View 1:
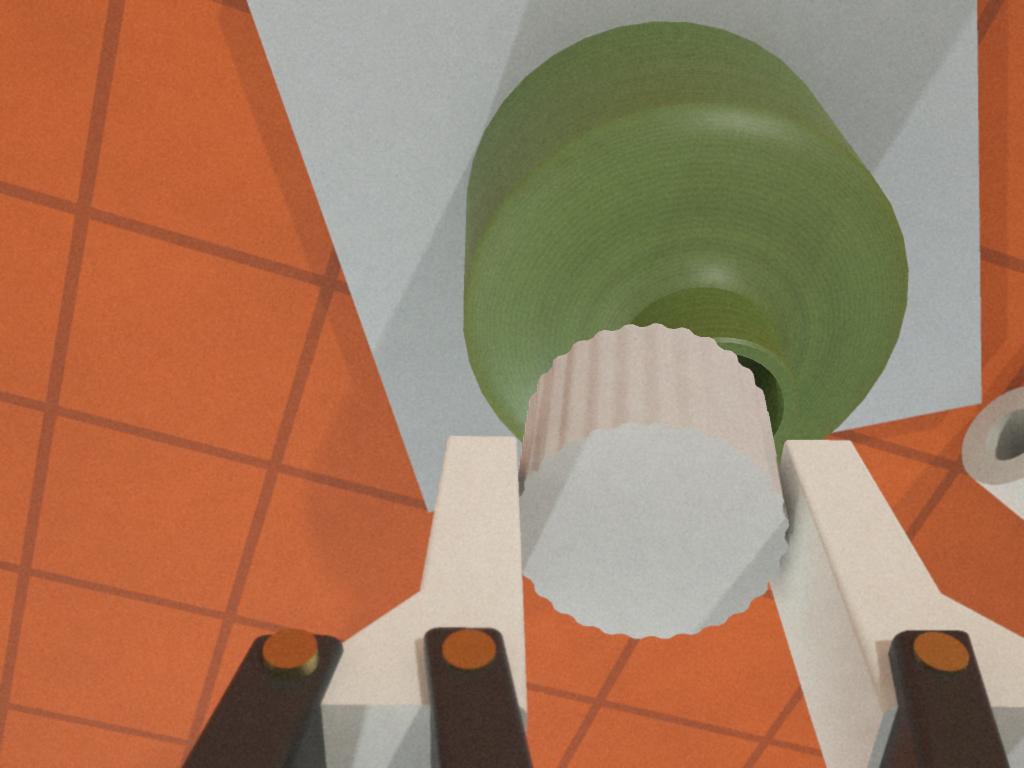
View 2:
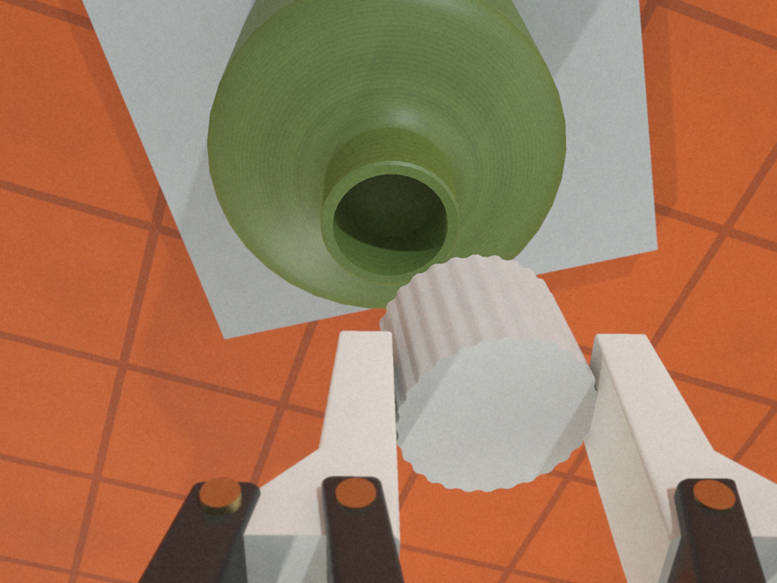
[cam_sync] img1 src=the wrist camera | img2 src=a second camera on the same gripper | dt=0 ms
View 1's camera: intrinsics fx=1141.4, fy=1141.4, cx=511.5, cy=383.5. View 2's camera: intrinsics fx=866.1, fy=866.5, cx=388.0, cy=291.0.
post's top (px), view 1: [713, 413]
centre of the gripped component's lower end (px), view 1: [646, 429]
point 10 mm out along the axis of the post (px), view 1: [725, 454]
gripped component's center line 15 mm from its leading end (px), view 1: [647, 501]
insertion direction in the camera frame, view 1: [-0.02, -0.54, 0.84]
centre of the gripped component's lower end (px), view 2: [467, 332]
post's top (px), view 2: [390, 226]
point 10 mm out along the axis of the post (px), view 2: [391, 255]
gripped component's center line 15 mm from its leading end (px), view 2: [488, 390]
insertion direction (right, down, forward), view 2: [-0.02, -0.54, 0.84]
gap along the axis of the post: 18.3 mm
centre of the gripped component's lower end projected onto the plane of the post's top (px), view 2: [458, 274]
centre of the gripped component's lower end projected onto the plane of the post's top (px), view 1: [630, 354]
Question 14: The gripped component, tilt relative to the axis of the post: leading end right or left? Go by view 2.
left
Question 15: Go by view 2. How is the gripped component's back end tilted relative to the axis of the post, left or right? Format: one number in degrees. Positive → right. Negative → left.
6.2
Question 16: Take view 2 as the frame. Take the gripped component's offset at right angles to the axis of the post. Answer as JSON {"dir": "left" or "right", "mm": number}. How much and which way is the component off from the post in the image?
{"dir": "right", "mm": 11.3}
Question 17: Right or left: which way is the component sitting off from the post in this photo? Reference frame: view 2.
right
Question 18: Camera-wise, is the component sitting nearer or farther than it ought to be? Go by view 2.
farther
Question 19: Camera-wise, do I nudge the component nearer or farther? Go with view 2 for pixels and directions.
nearer
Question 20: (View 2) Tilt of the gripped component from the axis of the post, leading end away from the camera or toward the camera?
toward
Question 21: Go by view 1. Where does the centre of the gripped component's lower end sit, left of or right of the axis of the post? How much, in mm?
9.2 mm left
